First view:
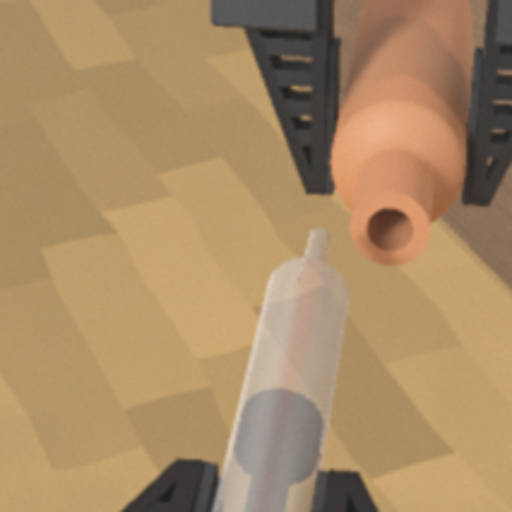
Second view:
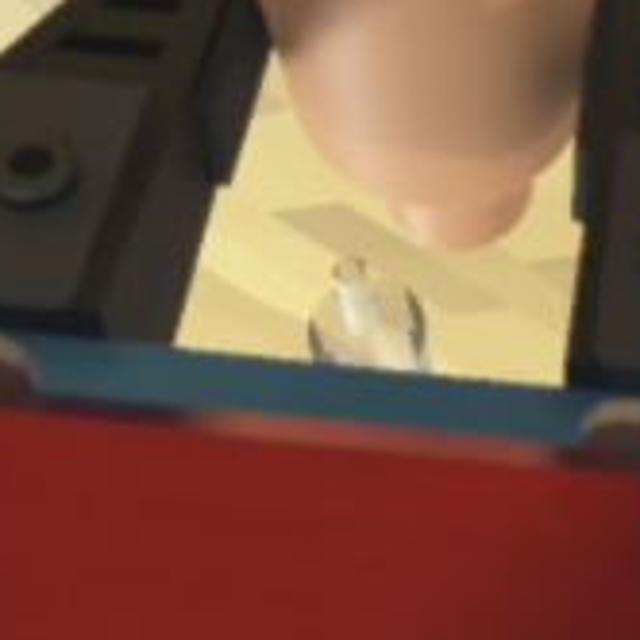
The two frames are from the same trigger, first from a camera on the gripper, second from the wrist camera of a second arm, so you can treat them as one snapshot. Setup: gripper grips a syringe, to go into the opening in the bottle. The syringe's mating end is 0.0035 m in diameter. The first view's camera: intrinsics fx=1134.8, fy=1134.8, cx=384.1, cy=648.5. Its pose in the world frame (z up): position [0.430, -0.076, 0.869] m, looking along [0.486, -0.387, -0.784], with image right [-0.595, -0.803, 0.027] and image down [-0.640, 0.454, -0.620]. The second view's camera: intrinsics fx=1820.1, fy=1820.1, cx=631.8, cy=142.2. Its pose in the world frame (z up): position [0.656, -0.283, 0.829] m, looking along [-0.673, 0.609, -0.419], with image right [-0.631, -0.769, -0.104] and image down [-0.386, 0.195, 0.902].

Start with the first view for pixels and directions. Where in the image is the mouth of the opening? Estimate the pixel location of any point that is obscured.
[389, 229]
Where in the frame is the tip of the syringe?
[319, 236]
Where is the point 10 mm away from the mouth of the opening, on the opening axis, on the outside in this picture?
[385, 264]
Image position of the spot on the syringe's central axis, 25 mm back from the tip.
[300, 333]
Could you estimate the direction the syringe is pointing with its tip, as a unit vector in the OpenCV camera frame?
[0.07, -0.76, 0.64]
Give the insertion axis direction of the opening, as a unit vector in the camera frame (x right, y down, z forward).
[0.07, -0.76, 0.64]
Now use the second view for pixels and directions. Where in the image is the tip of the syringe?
[348, 270]
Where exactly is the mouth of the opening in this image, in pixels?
[458, 182]
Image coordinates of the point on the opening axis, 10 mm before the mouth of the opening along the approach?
[465, 229]
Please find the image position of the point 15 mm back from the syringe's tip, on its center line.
[366, 329]
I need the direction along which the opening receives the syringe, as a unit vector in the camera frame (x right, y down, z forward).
[0.03, -0.44, -0.90]
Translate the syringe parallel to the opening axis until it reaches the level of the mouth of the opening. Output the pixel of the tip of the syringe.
[333, 219]
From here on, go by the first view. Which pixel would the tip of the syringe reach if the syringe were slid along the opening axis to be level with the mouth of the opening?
[327, 198]
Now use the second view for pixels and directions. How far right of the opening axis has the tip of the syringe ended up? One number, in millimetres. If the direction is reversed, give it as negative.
-10.9
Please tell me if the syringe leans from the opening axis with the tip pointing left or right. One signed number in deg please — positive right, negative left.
0
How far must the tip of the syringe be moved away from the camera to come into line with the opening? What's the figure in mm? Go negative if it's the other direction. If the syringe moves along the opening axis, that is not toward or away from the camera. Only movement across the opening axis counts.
0.9
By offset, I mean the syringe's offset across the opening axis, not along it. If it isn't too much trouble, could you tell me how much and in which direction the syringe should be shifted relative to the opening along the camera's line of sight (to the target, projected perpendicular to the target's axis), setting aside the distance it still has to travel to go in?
0.9 mm away from the camera
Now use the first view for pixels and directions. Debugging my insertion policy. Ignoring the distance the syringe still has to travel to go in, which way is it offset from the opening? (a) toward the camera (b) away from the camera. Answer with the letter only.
a
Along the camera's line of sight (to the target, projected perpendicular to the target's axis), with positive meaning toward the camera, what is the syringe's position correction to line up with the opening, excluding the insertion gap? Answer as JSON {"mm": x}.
{"mm": -3.2}
